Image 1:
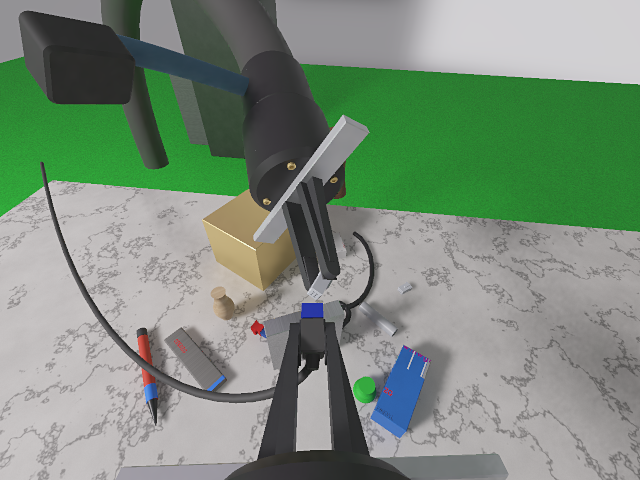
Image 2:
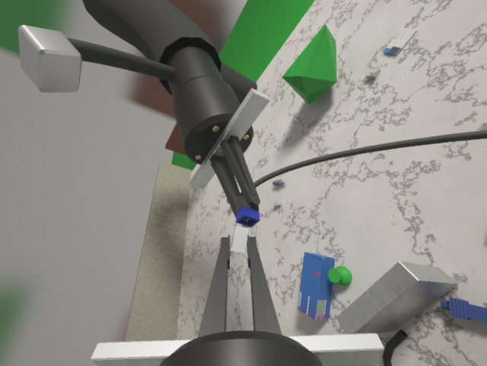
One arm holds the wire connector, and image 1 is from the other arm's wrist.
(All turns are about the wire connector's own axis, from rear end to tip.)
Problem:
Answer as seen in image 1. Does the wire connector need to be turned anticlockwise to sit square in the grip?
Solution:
no
